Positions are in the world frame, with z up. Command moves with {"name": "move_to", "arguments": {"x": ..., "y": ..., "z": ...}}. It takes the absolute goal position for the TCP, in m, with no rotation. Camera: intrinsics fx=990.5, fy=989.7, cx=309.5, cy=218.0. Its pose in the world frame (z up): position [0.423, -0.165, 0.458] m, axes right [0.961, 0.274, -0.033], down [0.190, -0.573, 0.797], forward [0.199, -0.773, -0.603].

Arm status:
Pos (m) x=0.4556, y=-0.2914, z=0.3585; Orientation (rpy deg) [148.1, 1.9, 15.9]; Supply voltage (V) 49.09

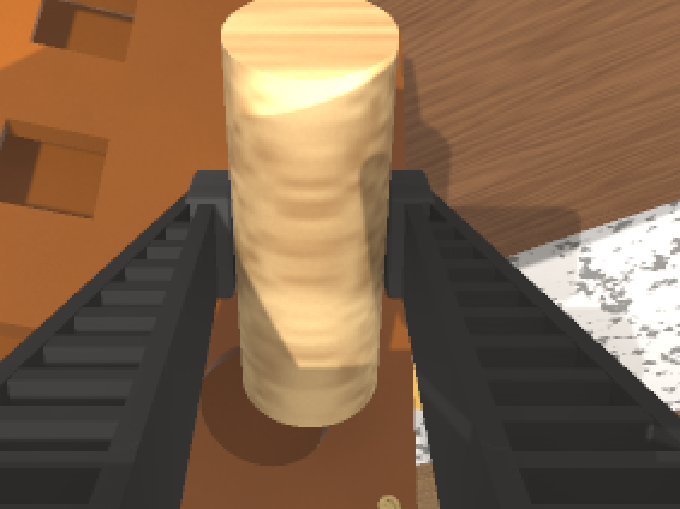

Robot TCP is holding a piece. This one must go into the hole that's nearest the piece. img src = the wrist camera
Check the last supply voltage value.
49.09 V
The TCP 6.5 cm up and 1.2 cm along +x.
{"name": "move_to", "arguments": {"x": 0.4676, "y": -0.2914, "z": 0.4235}}
